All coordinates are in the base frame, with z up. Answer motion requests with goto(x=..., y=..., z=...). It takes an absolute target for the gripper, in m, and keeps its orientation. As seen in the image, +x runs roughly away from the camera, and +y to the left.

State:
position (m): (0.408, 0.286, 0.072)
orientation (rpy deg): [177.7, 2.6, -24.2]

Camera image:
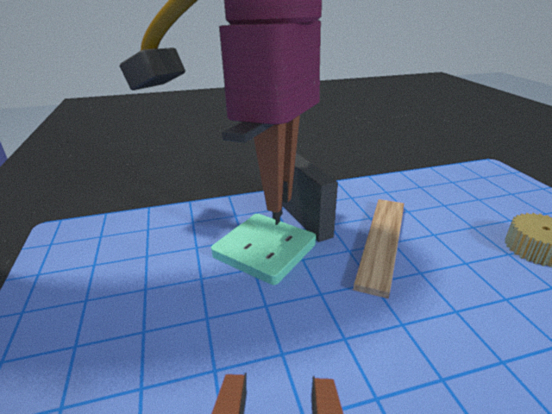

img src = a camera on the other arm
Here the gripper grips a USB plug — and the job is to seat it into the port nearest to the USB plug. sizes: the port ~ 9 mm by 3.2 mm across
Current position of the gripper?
(0.408, 0.286, 0.072)
